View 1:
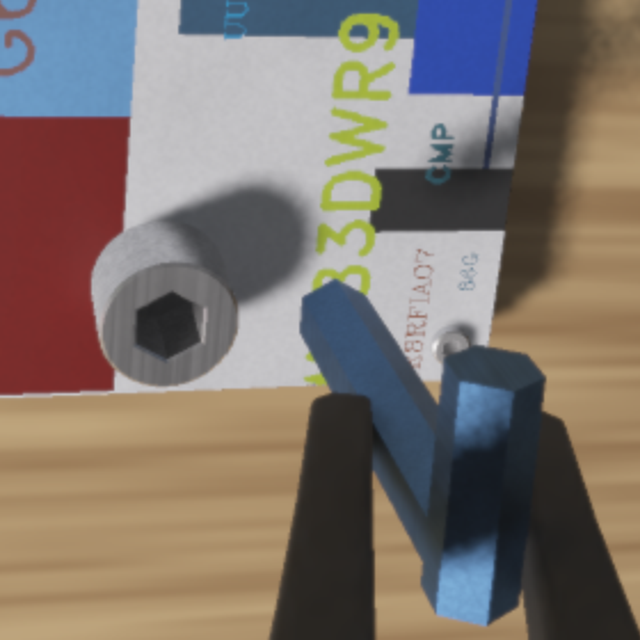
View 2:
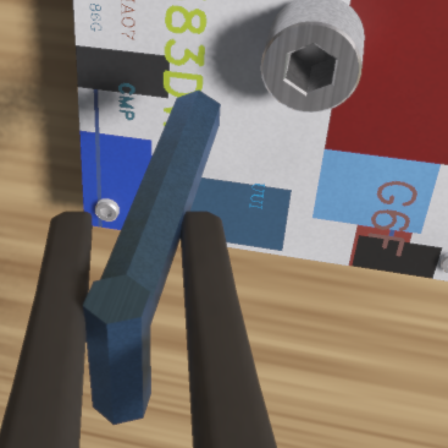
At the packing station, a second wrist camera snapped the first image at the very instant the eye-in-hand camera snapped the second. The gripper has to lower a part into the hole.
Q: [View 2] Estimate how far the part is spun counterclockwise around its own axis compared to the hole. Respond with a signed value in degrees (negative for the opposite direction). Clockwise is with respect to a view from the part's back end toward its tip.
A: 0
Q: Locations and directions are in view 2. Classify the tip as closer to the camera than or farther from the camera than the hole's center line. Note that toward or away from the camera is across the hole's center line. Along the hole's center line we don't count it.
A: farther
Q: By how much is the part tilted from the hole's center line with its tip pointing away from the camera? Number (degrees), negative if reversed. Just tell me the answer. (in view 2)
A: -5
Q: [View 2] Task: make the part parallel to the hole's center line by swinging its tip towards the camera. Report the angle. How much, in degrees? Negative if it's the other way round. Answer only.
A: -5
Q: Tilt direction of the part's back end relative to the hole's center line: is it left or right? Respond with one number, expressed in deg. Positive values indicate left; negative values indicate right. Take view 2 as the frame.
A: 1
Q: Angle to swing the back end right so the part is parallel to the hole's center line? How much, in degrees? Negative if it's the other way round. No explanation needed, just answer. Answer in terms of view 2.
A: 1
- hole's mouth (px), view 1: (170,327)
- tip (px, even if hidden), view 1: (331,311)
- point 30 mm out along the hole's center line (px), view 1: (208,484)
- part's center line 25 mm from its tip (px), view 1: (396,420)
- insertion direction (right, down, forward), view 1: [-0.24, -0.31, 0.92]
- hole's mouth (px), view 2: (310,69)
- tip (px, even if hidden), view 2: (198,110)
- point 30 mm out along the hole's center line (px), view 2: (291,171)
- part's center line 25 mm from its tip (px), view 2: (161,208)
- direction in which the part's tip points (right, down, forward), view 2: [0.26, -0.68, 0.68]
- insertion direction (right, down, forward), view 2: [0.24, -0.63, 0.74]
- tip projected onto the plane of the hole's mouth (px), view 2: (206,88)
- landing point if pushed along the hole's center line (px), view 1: (317,279)
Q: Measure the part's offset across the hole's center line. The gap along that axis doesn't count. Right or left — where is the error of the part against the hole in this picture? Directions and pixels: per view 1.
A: Right
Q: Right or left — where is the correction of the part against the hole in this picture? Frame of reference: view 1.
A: Left
